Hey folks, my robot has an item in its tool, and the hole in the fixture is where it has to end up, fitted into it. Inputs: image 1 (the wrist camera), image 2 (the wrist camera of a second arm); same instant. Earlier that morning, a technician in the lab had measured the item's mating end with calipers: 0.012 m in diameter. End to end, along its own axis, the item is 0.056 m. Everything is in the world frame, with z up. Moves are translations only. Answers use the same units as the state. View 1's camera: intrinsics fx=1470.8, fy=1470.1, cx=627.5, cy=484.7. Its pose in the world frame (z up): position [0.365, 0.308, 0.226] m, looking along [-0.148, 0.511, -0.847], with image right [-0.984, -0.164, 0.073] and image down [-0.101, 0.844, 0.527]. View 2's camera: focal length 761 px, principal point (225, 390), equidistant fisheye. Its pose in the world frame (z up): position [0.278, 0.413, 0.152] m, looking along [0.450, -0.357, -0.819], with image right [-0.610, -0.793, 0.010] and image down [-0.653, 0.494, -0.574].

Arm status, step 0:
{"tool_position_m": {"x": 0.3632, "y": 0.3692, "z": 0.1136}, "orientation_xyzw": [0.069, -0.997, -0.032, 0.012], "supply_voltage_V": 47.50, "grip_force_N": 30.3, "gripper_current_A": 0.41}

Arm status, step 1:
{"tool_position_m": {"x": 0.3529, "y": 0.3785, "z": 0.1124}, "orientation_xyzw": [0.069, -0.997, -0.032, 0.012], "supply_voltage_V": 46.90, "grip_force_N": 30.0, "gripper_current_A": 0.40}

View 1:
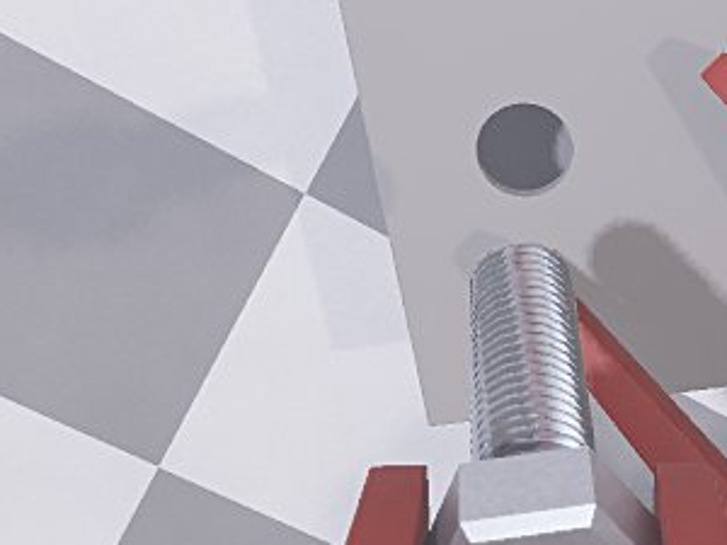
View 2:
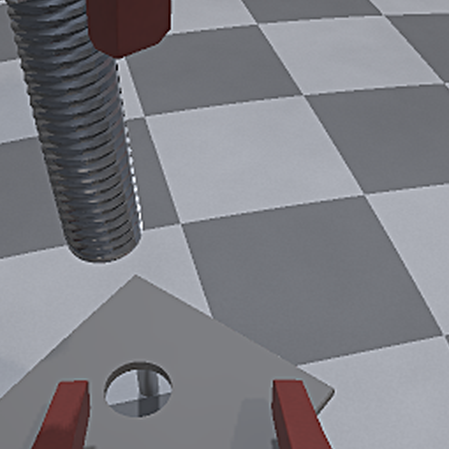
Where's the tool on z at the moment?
0.1124
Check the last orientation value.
[0.069, -0.997, -0.032, 0.012]
